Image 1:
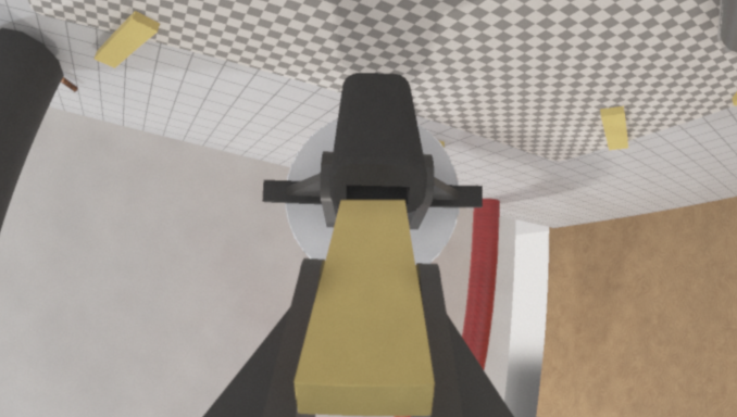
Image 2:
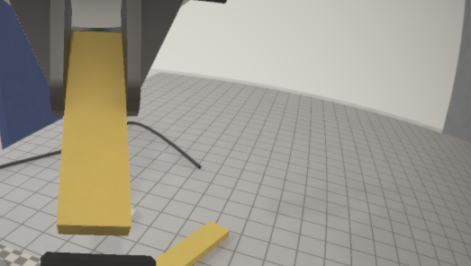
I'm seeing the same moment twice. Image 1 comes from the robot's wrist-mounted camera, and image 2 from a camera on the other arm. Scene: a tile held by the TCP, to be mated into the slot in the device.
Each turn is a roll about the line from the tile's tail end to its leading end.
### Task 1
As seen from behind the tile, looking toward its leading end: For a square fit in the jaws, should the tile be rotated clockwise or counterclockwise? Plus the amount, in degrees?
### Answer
Clockwise, 2.4°

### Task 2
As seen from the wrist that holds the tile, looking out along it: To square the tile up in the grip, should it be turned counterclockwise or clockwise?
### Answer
Clockwise

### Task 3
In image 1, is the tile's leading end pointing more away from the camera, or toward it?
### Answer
Away
